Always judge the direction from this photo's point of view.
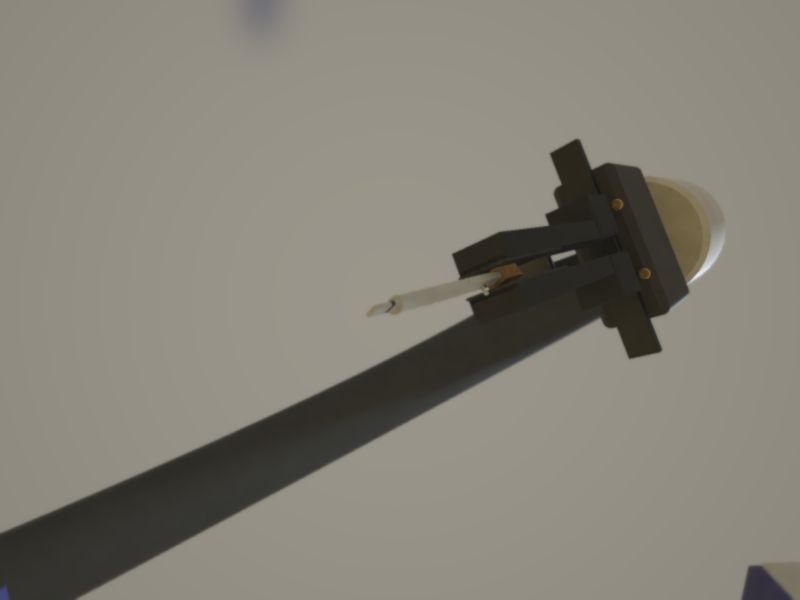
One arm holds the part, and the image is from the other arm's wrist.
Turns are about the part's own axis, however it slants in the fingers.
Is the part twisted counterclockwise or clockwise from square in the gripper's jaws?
Counterclockwise

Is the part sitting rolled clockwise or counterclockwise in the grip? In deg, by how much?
Counterclockwise, 19°
